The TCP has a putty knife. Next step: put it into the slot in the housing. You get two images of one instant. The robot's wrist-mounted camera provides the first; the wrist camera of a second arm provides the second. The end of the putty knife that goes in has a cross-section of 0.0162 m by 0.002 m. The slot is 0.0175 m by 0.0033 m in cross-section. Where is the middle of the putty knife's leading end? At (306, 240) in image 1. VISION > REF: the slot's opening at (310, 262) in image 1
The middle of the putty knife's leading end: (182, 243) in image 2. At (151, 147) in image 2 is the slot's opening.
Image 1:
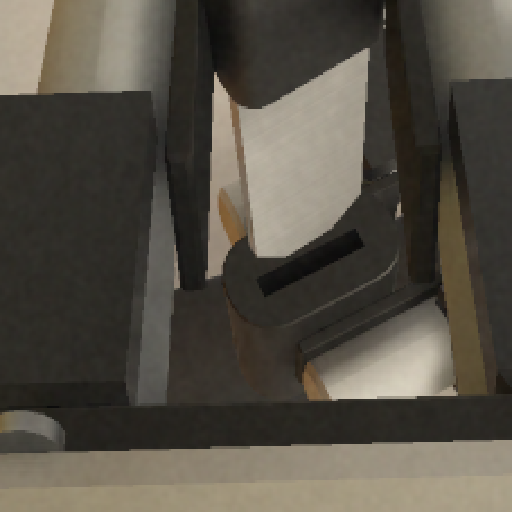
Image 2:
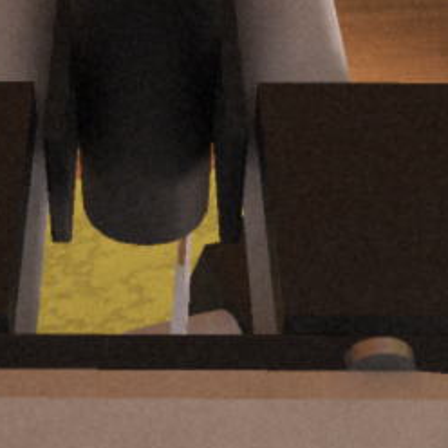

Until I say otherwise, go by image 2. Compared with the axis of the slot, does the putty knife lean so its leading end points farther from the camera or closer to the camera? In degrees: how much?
0°

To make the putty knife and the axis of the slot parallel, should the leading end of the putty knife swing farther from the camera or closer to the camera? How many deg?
0°

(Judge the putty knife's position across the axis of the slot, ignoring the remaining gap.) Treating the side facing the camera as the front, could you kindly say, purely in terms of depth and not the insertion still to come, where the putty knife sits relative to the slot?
Behind it

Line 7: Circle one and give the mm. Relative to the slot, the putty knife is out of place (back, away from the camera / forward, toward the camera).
Back, away from the camera, 3.0 mm

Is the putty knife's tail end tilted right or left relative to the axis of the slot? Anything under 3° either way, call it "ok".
ok

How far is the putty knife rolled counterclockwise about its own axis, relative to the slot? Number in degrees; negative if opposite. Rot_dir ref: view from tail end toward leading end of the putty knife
+5

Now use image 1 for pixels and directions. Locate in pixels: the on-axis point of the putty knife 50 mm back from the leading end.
(300, 73)

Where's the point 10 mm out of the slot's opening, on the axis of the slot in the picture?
(309, 239)

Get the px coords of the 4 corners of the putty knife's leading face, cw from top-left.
(281, 251), (326, 223), (330, 229), (285, 257)

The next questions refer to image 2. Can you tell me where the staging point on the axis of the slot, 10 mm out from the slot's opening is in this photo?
(151, 195)

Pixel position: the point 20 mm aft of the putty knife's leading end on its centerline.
(180, 319)

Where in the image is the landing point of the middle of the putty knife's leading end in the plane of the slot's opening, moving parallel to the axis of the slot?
(187, 130)

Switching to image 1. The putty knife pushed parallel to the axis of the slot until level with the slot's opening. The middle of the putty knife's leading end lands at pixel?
(308, 297)
